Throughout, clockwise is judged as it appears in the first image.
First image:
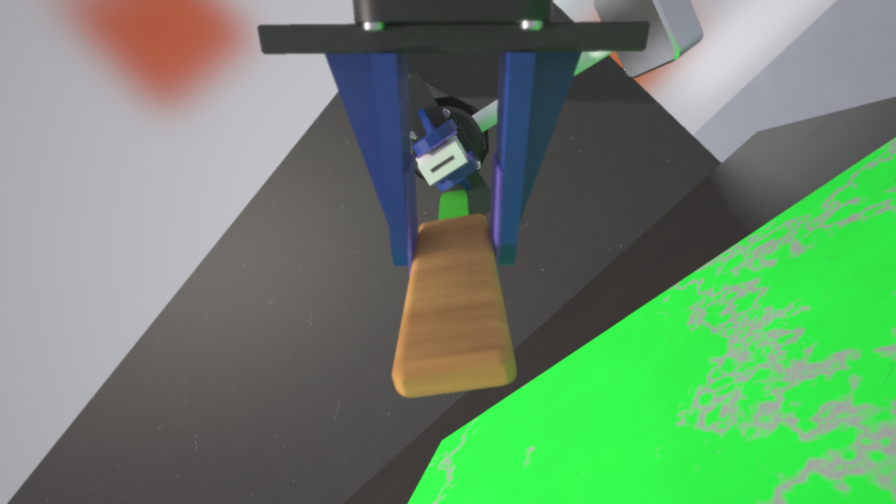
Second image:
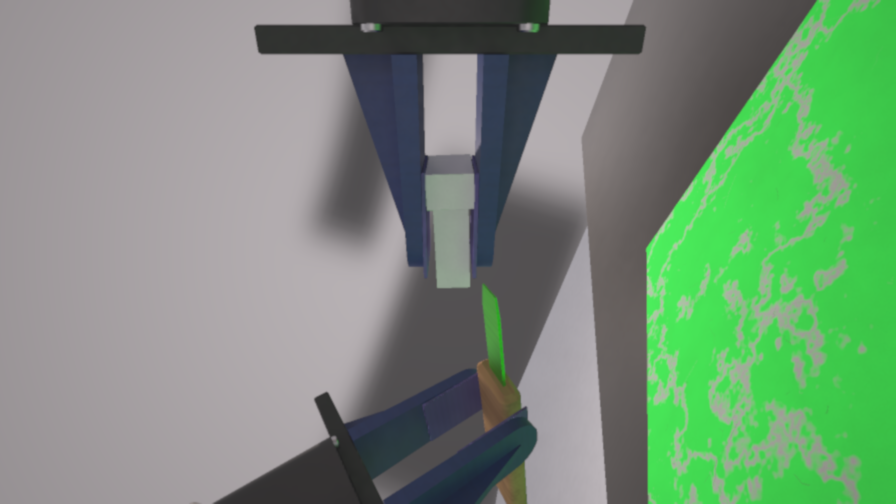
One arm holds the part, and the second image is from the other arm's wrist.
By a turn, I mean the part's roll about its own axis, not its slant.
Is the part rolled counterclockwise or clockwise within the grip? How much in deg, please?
10 deg counterclockwise
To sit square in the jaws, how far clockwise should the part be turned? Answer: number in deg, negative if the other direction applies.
10
